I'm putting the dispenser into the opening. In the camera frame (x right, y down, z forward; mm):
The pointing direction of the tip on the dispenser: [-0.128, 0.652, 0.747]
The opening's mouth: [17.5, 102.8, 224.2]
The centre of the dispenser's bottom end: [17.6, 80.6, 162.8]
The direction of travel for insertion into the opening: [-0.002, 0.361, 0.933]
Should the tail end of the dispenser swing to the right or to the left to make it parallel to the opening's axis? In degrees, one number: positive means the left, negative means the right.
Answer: +7

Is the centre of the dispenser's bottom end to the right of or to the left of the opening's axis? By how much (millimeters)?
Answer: 0 mm

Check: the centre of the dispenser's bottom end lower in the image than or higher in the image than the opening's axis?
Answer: lower

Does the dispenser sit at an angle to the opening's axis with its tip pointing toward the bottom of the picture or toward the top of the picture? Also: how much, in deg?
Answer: down, 20°
